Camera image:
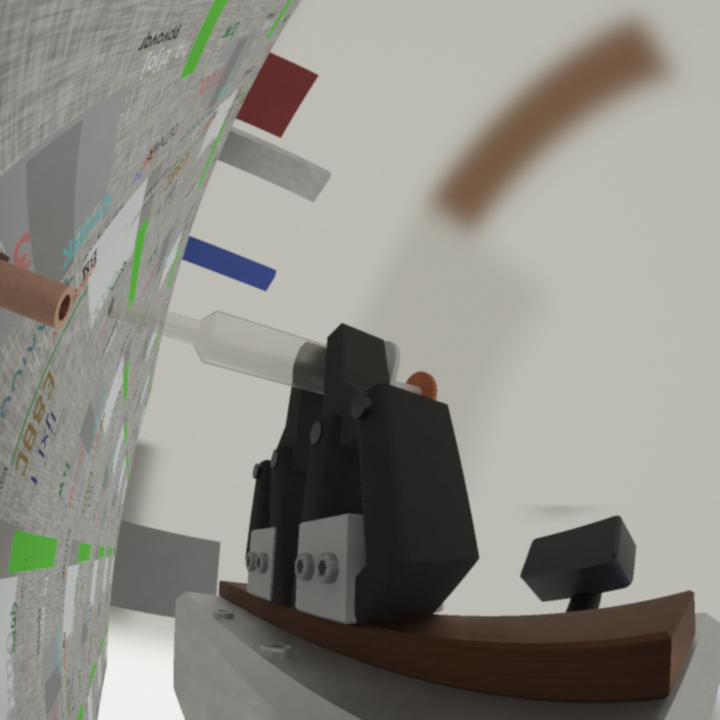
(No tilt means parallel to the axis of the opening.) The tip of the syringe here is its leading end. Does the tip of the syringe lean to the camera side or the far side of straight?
It leans to the camera side, by 1.5°.

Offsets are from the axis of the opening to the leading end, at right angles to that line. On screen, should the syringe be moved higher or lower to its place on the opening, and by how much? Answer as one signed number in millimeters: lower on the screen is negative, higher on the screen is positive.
-3.7 mm

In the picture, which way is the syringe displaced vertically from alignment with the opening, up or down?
Up

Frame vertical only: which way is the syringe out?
Toward the top

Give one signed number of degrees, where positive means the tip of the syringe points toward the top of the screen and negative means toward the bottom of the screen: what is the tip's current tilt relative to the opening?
-2.6

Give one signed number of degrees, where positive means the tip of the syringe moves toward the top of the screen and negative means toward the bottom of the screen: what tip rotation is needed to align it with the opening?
2.6
